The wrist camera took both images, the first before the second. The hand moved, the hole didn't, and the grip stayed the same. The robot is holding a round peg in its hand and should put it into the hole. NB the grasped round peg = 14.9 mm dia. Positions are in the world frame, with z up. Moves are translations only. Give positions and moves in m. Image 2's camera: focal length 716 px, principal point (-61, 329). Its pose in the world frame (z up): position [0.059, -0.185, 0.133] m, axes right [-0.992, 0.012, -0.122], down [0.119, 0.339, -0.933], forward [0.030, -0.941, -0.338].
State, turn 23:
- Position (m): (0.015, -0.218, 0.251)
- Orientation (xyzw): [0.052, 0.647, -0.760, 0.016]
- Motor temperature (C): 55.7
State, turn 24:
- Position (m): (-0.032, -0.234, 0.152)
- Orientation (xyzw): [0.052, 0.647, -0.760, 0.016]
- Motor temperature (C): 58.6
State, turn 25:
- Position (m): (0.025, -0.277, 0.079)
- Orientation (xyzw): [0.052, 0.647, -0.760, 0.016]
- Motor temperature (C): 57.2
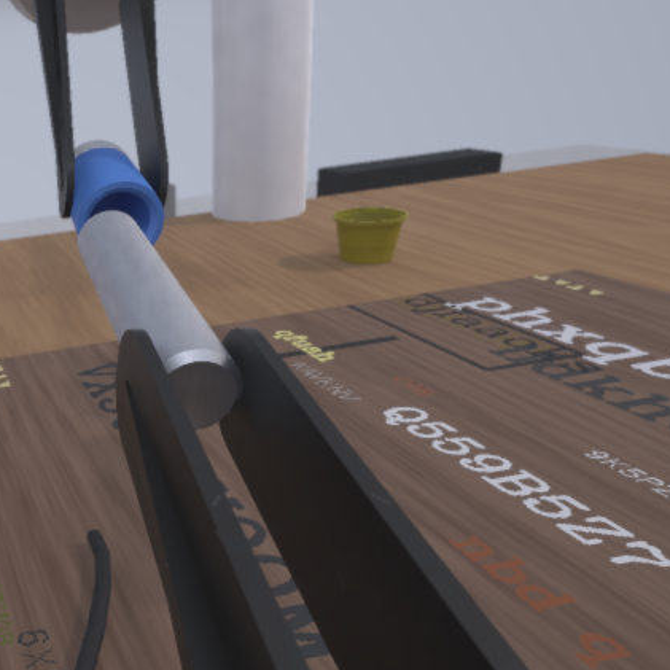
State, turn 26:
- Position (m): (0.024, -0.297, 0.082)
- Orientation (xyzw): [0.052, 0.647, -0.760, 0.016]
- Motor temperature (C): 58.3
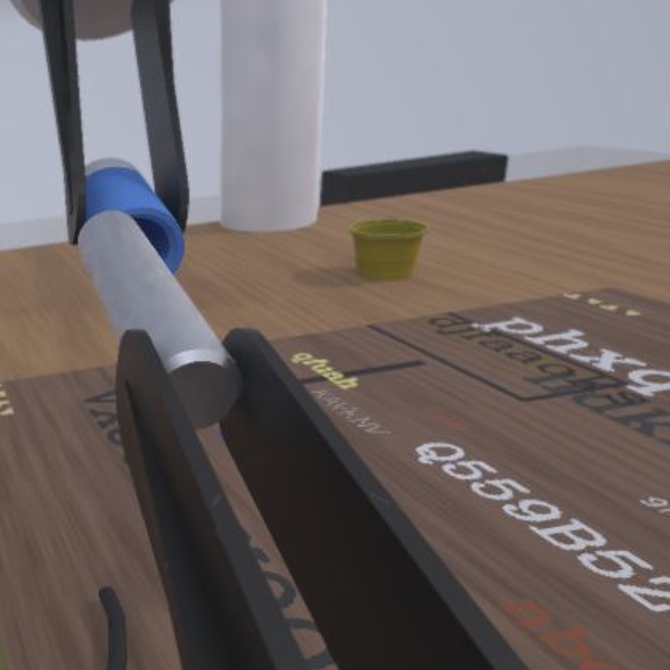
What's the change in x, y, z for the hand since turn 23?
(0.009, -0.079, -0.169)
